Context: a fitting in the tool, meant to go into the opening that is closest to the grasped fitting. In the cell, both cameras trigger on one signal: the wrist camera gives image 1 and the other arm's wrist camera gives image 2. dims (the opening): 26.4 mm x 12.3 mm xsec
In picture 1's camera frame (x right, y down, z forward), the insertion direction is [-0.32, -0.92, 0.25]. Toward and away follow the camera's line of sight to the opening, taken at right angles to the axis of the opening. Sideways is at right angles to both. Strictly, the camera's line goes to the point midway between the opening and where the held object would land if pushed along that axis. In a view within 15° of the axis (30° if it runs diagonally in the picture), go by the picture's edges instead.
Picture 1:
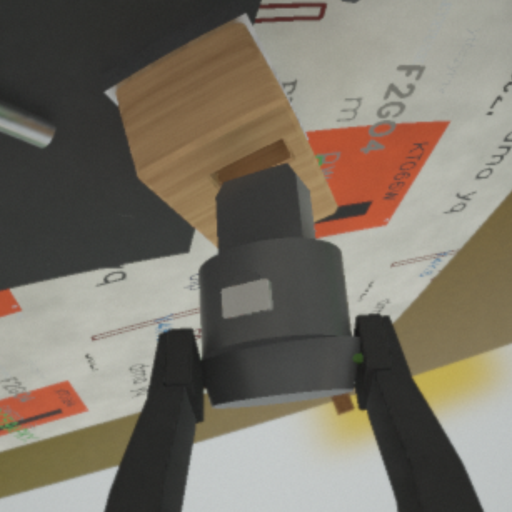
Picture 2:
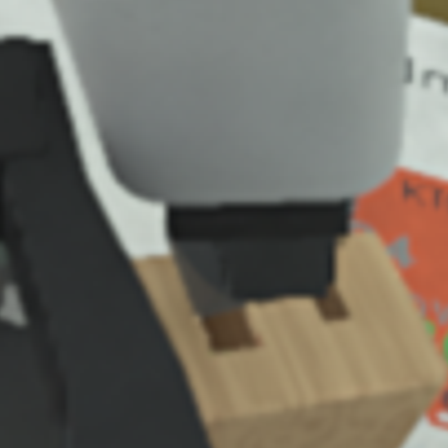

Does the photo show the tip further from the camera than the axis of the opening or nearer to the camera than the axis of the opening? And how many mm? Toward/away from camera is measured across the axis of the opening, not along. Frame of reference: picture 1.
Nearer, 9 mm
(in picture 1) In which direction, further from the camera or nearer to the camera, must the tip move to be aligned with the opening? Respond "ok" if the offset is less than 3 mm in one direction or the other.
Further
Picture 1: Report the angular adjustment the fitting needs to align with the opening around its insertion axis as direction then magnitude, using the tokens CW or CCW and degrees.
CW 6
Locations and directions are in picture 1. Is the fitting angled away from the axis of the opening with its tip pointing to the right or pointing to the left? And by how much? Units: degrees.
Right, 15°
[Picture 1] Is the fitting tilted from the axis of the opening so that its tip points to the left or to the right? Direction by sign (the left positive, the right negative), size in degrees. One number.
-15
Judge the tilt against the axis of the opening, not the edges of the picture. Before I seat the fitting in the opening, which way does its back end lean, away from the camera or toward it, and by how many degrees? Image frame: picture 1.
Away from the camera, by 2 degrees.
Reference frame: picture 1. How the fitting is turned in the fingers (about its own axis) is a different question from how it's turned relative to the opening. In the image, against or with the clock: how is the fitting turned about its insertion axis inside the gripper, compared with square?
against the clock
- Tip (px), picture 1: (261, 179)
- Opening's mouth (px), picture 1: (252, 167)
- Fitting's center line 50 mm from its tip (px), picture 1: (274, 336)
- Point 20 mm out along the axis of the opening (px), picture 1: (272, 214)
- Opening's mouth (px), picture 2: (219, 306)
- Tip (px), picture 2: (197, 272)
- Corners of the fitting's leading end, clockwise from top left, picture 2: (164, 238), (200, 230), (230, 307), (194, 315)
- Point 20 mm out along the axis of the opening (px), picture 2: (240, 253)
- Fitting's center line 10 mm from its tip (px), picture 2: (210, 254)
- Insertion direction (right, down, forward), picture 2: [-0.06, 0.72, 0.69]
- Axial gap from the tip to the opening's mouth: 12 mm
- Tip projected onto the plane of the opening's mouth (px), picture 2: (186, 303)
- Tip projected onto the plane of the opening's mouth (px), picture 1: (249, 151)
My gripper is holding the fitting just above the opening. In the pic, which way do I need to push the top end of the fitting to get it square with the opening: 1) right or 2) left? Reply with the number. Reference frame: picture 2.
2
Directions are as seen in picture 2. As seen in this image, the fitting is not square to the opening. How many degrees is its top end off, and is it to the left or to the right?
9 degrees, to the right
